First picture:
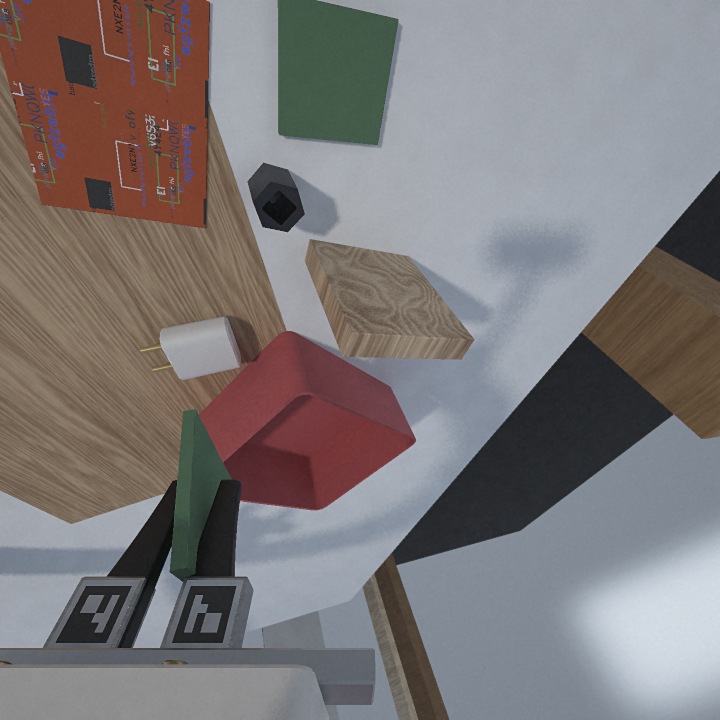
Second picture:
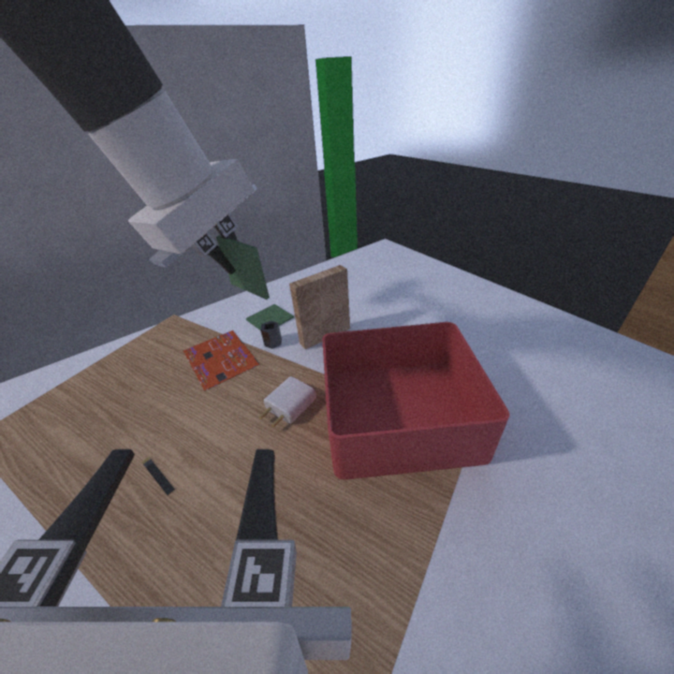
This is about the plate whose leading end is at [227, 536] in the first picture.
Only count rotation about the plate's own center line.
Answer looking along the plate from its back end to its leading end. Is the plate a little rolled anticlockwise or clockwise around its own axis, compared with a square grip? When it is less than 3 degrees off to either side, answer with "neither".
Anticlockwise
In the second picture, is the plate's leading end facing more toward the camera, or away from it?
Toward
